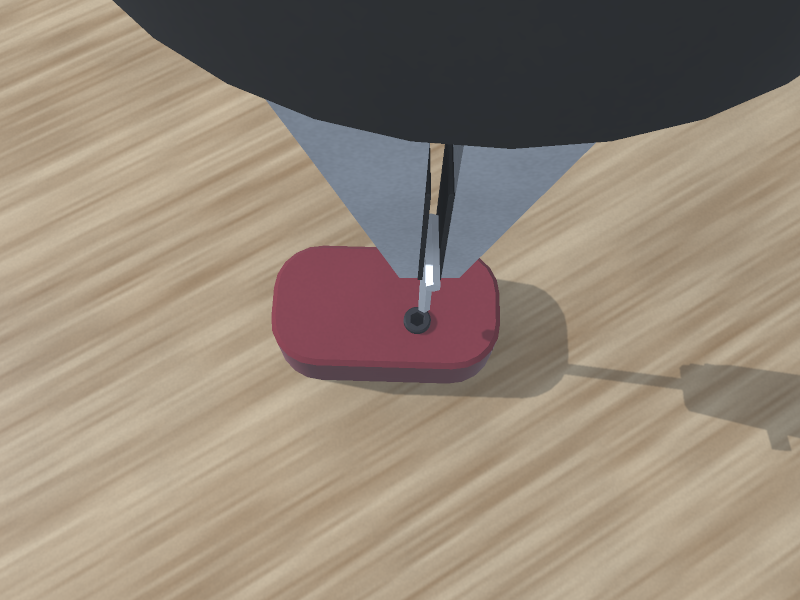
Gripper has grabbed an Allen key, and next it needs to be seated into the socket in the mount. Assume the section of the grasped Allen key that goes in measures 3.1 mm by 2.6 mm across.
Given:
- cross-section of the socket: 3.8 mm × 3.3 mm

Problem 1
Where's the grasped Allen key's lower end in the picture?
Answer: [424, 307]
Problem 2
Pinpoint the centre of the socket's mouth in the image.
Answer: [417, 319]
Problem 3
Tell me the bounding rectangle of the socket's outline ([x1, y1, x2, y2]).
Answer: [410, 312, 423, 325]
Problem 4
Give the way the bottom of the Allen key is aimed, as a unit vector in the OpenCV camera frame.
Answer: [0.00, 0.42, 0.91]
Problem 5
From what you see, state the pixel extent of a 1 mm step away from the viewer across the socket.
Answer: 3.8
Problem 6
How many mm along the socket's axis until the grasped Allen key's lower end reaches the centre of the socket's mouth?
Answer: 10.4 mm
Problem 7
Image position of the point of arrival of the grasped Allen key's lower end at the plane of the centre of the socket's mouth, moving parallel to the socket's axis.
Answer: [422, 321]
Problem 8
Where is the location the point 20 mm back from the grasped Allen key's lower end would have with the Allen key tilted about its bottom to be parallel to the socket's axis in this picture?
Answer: [427, 275]
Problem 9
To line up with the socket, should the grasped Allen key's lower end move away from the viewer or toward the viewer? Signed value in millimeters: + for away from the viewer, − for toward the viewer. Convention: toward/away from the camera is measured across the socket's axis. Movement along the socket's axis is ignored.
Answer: 0.4
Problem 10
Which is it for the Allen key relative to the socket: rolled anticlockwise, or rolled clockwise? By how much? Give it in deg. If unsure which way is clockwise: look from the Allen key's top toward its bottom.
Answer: anticlockwise, 2 deg
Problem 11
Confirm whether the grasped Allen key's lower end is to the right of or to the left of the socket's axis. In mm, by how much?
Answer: right, 1.3 mm
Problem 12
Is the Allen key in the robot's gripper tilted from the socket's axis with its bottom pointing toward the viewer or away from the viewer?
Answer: toward
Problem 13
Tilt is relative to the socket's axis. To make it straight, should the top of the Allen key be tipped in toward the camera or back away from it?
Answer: It should be tipped 4 degrees in toward the camera.
